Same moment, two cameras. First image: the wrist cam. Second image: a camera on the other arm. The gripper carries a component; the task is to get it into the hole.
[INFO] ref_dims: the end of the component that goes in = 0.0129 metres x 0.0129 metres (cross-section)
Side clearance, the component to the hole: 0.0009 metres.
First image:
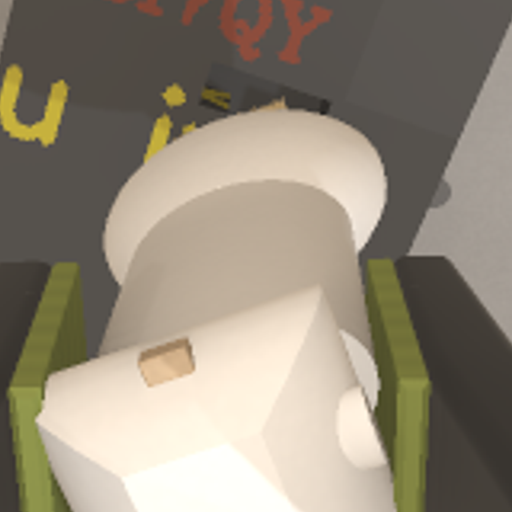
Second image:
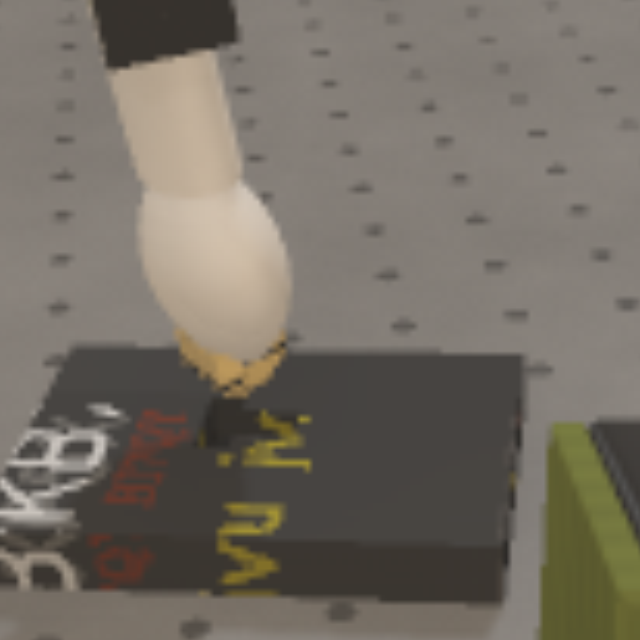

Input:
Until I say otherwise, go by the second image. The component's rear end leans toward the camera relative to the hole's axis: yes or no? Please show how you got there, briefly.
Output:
If it were straight, the component would be seen about 61° from end-on
It's seen about 59° from end-on
Its rear end leans 61 - 59 = 2° toward the camera, so its tip points away from the camera
Final answer: yes

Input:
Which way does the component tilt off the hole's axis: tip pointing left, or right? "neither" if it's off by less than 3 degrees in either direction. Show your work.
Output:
Tip at [248, 385]
50 mm back along its center line: [162, 71]
If it were straight, that would be at [215, 60]
The difference has a component of 53.5 px left
At about 7.5 px/mm, that's 53.5 / 7.5 = 7.1 mm
Its rear end leans asin(7.1 / 50) = 8° that way, so its tip points right
Final answer: right

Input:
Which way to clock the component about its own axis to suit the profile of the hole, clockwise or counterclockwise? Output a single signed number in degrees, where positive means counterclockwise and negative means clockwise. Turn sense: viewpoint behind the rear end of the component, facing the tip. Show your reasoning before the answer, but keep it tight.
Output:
Across its tip, its midline runs from [233, 392] to [263, 377]
Matched to the hole, that would run from [231, 386] to [265, 383]
So it's rolled about 39° counterclockwise
Final answer: -39
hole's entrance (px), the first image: [252, 138]
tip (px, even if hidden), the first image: [250, 162]
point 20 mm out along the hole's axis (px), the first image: [251, 206]
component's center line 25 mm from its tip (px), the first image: [243, 223]
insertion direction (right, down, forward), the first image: [-0.04, -0.52, 0.85]
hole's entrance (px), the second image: [249, 423]
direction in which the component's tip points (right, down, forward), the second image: [0.18, 0.77, 0.62]
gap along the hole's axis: 6.8 mm
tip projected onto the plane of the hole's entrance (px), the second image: [252, 424]
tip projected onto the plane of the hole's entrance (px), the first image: [250, 140]

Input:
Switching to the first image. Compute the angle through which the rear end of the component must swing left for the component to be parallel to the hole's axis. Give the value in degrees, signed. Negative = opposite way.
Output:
-1
